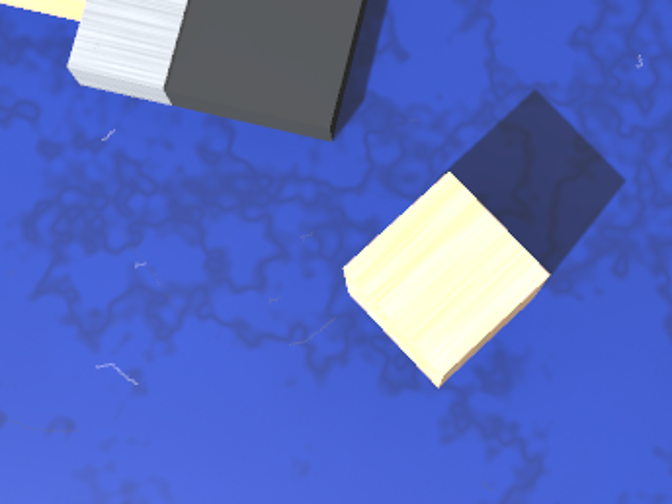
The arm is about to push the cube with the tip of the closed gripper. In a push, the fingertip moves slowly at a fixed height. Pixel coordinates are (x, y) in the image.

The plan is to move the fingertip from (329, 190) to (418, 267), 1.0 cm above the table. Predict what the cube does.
It slides along with almost no turn.
